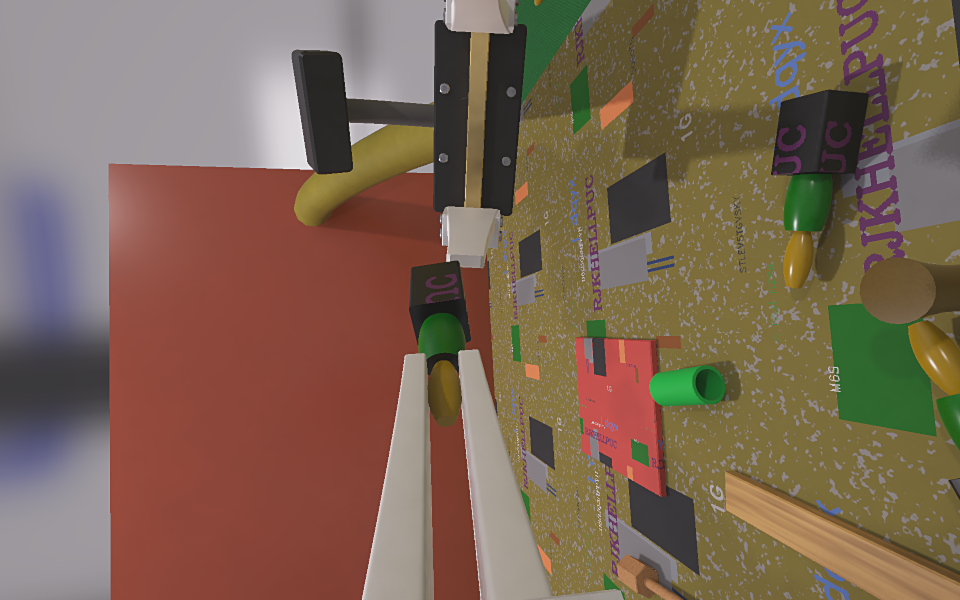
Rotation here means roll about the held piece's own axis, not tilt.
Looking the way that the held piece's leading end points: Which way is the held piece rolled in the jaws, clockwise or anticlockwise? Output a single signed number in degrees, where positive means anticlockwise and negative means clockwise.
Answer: 6
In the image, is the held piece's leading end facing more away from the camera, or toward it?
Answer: Away
